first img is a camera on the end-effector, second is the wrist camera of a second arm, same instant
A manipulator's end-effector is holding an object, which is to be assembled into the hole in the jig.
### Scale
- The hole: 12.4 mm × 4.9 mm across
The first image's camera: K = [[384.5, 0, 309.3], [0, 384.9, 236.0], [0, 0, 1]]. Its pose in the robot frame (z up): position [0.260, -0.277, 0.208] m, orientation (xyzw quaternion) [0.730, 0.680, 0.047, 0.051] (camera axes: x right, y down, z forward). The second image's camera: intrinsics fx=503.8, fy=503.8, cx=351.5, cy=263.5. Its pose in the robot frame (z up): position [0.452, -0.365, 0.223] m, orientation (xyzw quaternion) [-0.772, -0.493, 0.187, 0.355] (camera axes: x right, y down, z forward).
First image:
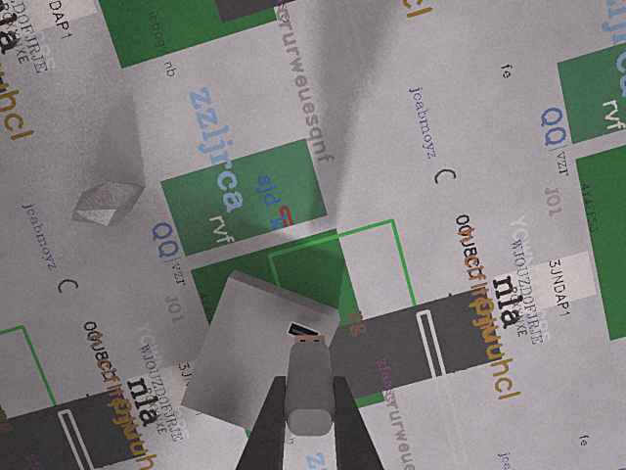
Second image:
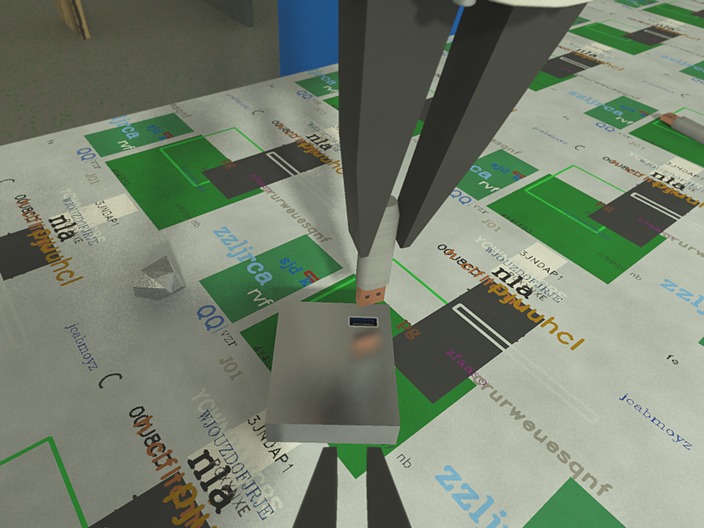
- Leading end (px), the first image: (309, 340)
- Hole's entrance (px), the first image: (303, 332)
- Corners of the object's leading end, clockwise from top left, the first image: (294, 334), (324, 334), (324, 345), (294, 345)
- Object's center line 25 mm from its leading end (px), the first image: (309, 370)
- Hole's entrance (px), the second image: (363, 321)
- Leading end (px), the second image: (369, 300)
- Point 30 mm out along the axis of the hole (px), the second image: (368, 274)
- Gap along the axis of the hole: 11.4 mm
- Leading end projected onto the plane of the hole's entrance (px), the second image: (367, 317)
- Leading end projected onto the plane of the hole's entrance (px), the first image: (309, 329)
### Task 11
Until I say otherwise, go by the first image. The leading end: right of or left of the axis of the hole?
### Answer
Right
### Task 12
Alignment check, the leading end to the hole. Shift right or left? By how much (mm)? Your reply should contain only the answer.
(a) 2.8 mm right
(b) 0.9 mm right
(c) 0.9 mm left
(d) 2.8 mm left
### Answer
d
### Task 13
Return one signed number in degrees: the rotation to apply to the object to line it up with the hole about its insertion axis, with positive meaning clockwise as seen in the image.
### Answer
22
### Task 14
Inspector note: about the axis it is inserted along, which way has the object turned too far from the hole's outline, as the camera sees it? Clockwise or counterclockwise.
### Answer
counterclockwise
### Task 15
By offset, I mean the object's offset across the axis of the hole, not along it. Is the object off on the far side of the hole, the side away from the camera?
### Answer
No
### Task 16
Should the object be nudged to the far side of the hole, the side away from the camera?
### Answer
Yes
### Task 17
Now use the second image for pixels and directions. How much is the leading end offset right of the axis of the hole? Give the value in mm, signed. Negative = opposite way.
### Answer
1.7
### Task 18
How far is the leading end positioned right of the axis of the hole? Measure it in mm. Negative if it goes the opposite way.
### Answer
1.7
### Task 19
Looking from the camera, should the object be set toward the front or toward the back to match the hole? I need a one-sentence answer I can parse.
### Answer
It should be set toward the front.
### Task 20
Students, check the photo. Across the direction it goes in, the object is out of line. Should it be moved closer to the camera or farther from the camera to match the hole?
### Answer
Closer
